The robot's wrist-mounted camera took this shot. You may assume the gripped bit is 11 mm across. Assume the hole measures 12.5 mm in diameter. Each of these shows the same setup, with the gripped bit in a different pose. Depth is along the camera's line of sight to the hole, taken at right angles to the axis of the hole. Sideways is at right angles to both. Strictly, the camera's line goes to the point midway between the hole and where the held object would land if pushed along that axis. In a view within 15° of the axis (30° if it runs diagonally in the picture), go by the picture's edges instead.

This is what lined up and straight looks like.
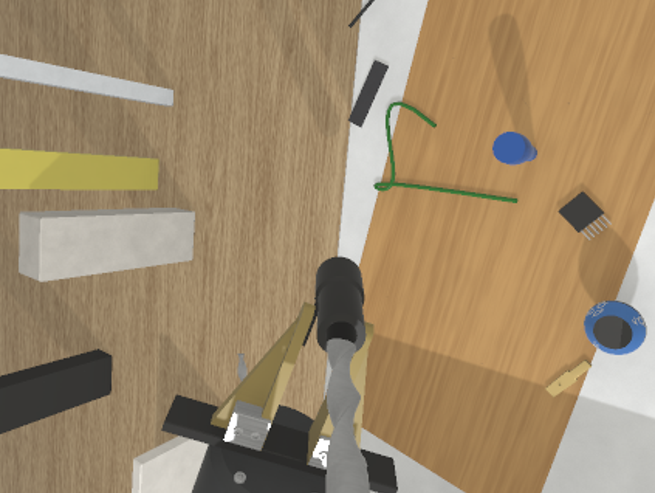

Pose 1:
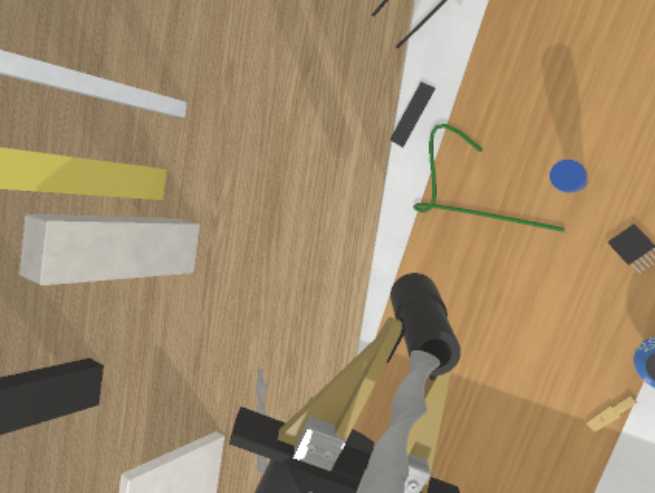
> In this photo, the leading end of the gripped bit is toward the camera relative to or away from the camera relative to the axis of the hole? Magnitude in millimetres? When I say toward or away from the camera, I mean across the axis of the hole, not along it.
toward, 2 mm
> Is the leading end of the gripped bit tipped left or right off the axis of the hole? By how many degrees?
right, 19 deg
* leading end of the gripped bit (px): (425, 358)

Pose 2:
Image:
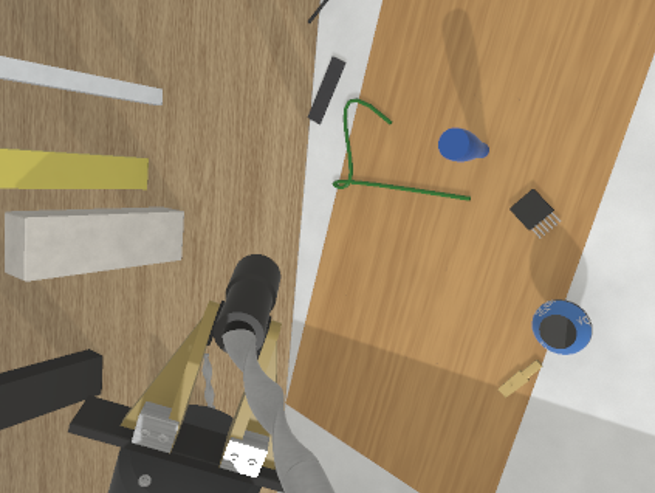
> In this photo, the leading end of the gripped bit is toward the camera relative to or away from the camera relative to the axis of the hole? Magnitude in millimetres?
toward, 6 mm
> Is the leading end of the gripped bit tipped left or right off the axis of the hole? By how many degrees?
left, 26 deg
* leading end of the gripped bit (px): (237, 335)

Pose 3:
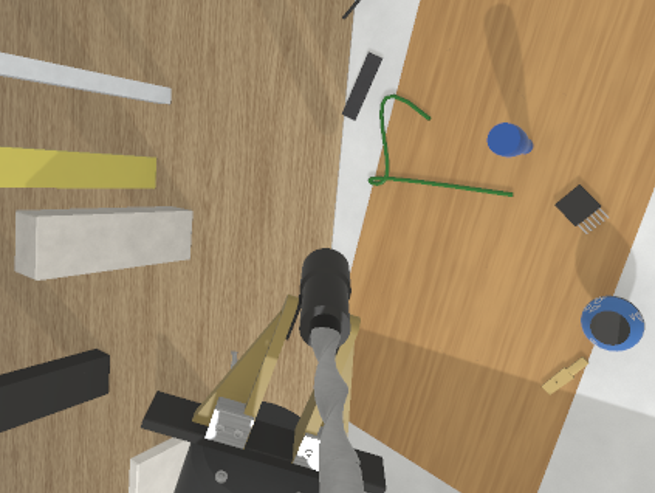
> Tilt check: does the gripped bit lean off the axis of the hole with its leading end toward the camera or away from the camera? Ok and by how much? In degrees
toward, 4 deg
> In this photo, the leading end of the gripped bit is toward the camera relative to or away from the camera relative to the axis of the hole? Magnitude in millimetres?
away, 2 mm
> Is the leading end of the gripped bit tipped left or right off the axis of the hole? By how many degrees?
left, 4 deg
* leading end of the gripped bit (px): (325, 333)

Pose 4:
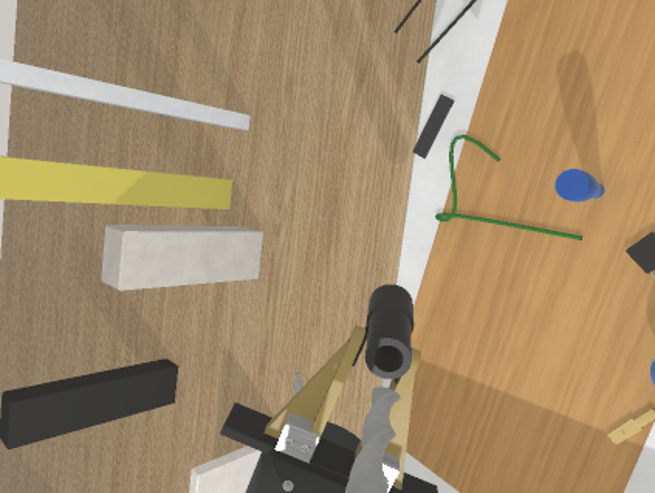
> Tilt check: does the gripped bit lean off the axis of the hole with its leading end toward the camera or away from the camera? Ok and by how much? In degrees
away, 11 deg
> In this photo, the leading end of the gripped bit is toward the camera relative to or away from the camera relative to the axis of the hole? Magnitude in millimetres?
away, 4 mm
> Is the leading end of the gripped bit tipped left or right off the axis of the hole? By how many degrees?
right, 4 deg
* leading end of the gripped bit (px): (386, 394)

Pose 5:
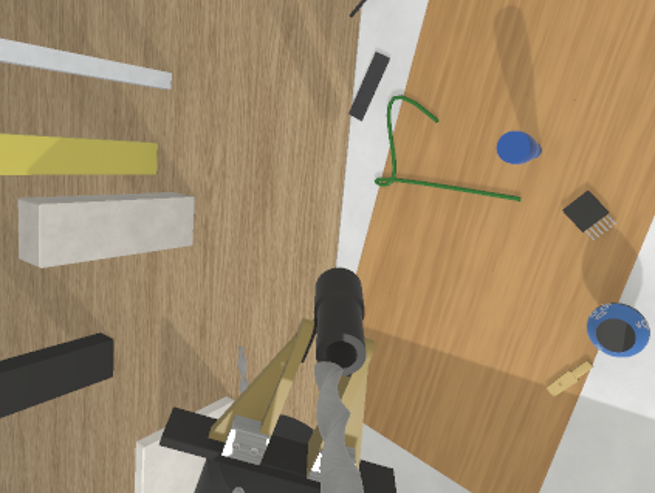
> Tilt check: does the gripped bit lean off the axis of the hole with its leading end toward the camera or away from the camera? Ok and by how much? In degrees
away, 9 deg
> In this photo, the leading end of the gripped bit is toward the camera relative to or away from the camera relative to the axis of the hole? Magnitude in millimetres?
away, 5 mm
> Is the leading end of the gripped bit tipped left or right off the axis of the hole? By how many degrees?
left, 3 deg
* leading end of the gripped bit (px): (328, 367)

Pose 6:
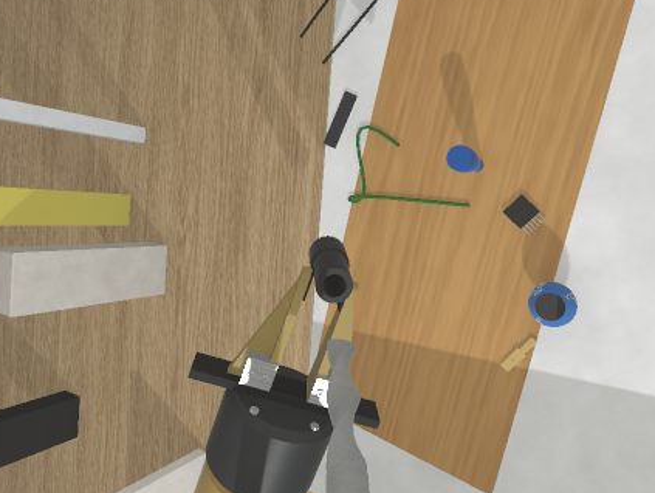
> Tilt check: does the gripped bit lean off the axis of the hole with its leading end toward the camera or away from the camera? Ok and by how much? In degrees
toward, 4 deg
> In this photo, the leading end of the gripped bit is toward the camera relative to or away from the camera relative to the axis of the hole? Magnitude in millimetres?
toward, 4 mm
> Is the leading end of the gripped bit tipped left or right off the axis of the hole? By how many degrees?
right, 5 deg
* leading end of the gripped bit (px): (341, 344)
